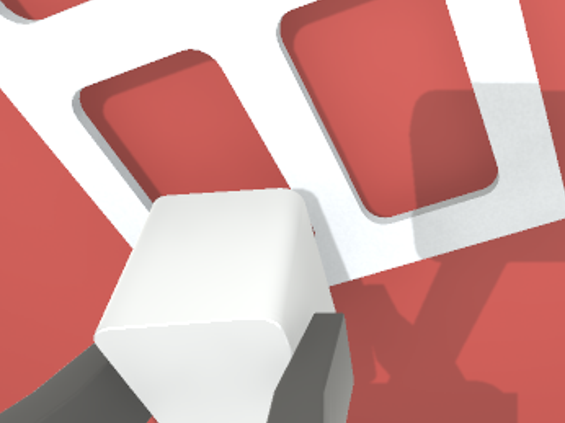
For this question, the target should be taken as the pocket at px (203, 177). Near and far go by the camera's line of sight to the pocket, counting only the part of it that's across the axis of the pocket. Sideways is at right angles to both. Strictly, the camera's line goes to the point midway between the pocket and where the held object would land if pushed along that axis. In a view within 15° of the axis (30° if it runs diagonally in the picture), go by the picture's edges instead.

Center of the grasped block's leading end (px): (256, 271)
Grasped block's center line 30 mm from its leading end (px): (231, 380)
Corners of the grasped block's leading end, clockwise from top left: (146, 195), (300, 185), (340, 328), (221, 337)
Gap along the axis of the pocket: 5.9 mm
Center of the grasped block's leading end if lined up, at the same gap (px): (194, 190)
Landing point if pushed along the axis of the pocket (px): (262, 256)
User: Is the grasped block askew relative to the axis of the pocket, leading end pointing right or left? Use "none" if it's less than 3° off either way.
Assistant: Left
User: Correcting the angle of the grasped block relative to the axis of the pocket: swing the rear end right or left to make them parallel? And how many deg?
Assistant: Left, 8°
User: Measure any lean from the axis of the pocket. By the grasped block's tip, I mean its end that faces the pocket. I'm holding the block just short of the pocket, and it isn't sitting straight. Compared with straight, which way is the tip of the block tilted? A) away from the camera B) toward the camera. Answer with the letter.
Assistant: B
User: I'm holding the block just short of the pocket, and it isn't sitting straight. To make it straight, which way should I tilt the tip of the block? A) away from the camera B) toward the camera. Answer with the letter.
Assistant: A
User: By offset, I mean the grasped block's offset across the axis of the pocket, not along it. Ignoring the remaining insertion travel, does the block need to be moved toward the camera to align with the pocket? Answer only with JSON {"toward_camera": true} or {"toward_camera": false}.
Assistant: {"toward_camera": true}
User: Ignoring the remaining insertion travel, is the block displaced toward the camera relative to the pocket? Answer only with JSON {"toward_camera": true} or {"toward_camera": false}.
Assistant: {"toward_camera": false}
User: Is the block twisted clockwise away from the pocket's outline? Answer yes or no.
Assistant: Yes
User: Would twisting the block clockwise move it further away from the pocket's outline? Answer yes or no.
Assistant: Yes
